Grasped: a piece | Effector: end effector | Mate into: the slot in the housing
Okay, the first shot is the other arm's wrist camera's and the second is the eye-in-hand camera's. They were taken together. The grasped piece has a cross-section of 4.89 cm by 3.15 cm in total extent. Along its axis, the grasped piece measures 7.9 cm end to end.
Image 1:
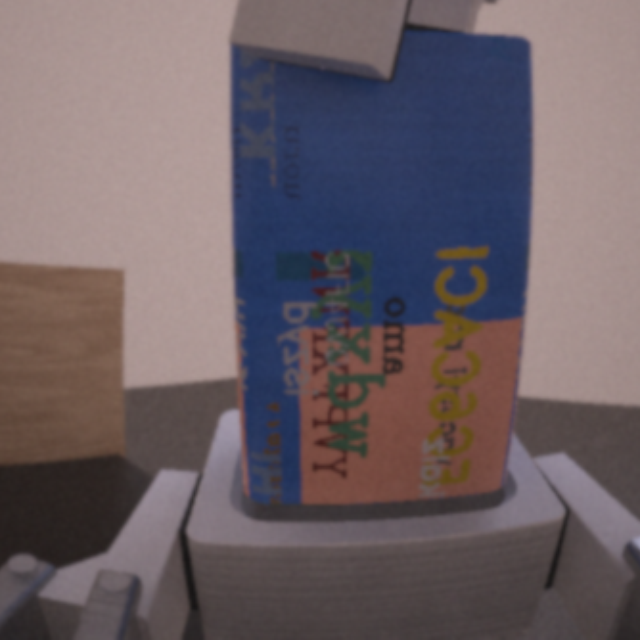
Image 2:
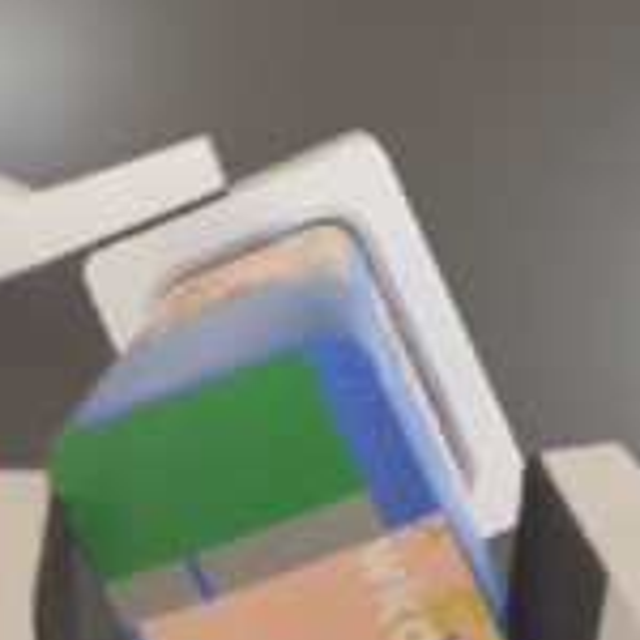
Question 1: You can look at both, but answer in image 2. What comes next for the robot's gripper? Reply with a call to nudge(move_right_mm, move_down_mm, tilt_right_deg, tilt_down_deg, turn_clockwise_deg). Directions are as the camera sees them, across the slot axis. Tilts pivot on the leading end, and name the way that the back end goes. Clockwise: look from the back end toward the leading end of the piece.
nudge(0.2, -0.2, 0, 0, 0)
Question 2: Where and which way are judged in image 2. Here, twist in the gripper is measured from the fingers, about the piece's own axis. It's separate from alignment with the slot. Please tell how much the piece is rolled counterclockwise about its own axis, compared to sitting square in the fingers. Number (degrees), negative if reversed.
23
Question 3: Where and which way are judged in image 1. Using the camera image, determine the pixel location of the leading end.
[371, 458]
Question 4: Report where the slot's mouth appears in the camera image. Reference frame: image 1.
[370, 464]
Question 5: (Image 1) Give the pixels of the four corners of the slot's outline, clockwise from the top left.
[252, 425], [469, 418], [515, 499], [236, 514]
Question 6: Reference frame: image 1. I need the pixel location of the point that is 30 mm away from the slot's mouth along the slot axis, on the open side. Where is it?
[375, 329]
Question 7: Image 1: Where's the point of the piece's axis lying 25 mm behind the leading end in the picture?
[375, 346]
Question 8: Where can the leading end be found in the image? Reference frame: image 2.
[310, 399]
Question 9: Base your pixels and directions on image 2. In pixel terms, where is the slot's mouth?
[312, 395]
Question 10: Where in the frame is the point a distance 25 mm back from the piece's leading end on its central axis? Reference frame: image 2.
[308, 445]
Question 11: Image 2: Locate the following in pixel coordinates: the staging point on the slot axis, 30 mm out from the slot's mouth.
[308, 452]
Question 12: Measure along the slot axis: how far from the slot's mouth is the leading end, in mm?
1.6 mm
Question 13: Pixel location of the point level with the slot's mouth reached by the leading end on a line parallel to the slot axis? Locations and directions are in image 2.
[311, 396]
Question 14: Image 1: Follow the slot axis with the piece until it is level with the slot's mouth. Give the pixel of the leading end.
[371, 464]
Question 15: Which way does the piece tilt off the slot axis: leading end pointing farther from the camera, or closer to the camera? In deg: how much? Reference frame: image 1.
0 deg
